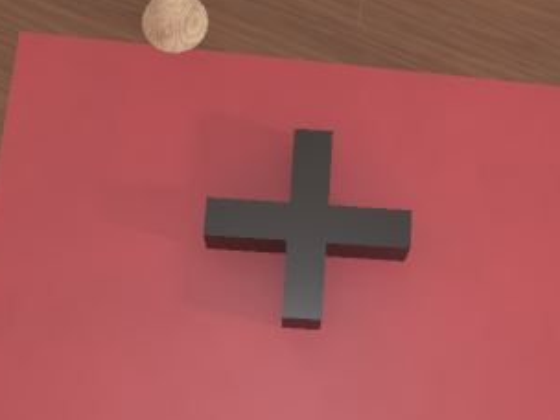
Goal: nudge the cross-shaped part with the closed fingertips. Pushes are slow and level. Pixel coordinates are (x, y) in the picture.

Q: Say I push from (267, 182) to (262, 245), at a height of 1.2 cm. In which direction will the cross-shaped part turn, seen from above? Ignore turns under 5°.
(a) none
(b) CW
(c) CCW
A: c
